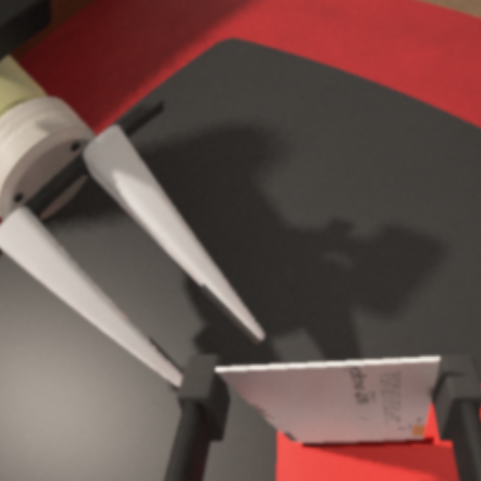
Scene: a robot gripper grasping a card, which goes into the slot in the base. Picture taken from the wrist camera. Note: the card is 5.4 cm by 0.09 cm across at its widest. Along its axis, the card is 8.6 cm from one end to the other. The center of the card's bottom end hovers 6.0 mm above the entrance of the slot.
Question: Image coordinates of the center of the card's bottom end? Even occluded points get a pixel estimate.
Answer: [356, 440]

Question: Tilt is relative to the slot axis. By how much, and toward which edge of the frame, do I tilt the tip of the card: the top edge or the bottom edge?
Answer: 2.0° toward the top edge

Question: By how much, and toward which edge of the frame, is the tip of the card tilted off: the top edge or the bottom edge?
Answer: 2.0° toward the bottom edge

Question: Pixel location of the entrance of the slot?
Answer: [369, 442]

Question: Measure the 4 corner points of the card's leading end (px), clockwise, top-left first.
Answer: [295, 440], [419, 436], [419, 438], [295, 442]

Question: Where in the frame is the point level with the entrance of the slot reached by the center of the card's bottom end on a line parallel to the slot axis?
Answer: [356, 442]

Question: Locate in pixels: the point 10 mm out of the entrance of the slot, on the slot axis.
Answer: [370, 438]

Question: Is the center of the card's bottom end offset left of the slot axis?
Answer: yes

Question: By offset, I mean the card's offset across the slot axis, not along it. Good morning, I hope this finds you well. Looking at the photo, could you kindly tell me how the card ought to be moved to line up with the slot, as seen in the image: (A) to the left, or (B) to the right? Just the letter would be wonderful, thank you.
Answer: B
